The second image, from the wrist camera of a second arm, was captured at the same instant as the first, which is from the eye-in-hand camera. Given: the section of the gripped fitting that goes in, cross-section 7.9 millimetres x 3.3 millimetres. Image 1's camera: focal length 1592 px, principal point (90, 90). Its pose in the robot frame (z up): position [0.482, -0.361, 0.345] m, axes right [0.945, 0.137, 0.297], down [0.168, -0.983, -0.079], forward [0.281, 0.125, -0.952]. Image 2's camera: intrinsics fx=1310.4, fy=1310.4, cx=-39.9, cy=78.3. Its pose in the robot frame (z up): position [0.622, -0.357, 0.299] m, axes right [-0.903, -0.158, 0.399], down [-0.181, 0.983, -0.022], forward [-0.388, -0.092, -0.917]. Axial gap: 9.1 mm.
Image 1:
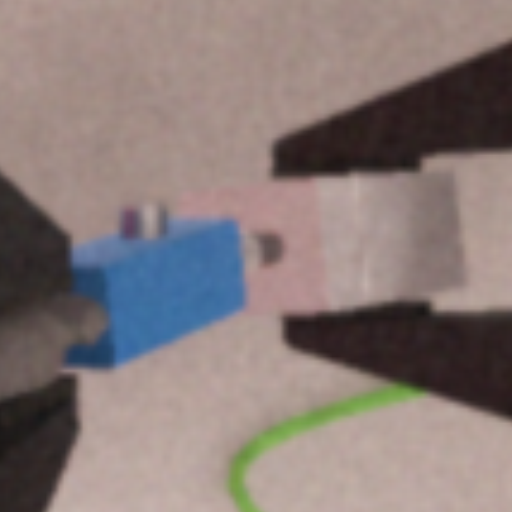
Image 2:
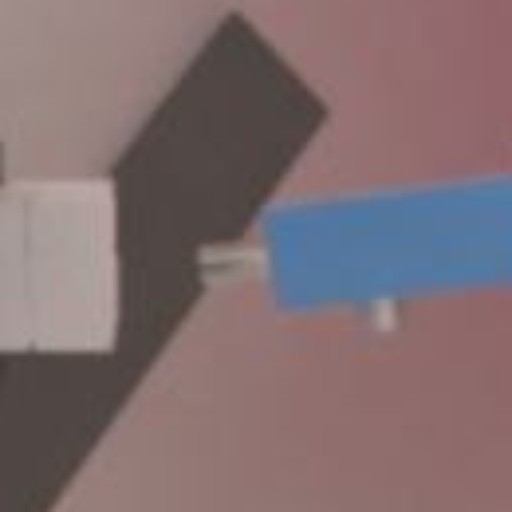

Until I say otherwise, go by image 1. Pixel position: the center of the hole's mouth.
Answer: (251, 250)

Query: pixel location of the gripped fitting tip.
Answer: (230, 252)

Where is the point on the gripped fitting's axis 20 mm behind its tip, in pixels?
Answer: (126, 292)

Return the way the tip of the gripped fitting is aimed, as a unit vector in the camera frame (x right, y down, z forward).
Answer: [0.57, -0.11, 0.82]

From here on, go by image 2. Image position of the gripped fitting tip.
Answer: (202, 265)

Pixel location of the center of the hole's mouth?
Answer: (112, 259)

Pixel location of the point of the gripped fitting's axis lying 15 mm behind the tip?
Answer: (357, 246)

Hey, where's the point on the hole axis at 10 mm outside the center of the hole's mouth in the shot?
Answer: (210, 257)

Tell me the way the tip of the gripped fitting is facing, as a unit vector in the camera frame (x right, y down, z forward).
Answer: [-0.96, 0.16, 0.23]

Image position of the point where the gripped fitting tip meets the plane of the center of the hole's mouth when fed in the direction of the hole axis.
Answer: (111, 266)

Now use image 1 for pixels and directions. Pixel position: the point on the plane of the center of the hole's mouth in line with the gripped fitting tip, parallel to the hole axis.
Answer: (279, 246)

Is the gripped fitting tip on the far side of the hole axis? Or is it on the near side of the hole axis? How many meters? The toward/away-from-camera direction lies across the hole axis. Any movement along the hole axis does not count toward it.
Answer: 0.0038 m to the near side

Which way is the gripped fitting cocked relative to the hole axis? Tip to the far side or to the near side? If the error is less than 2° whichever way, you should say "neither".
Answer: far side

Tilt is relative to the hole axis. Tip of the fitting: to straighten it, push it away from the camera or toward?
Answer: Toward

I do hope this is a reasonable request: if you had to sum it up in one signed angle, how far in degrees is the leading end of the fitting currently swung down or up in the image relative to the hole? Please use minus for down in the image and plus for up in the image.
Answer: +8°

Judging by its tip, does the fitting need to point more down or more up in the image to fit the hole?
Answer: down

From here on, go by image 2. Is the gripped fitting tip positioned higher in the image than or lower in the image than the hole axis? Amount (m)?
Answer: 0.0008 m lower

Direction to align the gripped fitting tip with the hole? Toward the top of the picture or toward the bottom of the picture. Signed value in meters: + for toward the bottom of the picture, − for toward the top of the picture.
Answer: -0.0008

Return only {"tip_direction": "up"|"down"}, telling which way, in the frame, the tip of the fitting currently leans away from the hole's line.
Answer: {"tip_direction": "down"}

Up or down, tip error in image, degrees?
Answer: Down 7°
